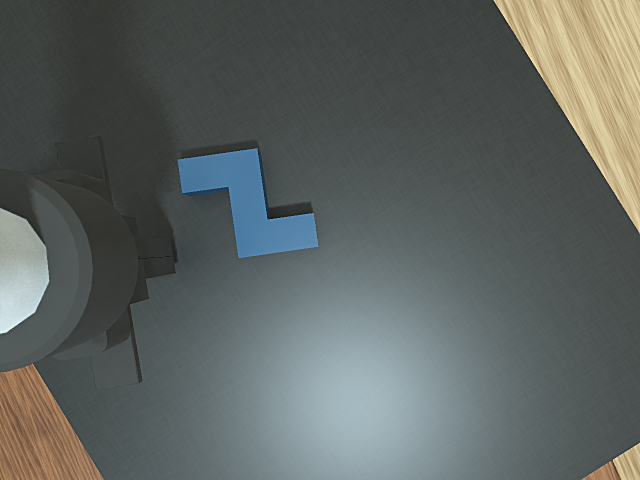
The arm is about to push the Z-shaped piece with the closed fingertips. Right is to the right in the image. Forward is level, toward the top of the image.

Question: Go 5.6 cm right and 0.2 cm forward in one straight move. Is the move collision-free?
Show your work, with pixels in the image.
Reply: Path of the gripper's tip: [166, 257] to [249, 254]
Height above the table: 1.8 cm to 1.8 cm
After 4.6 cm, a finger hits the Z-shaped piece at [240, 257].
Answer: No.
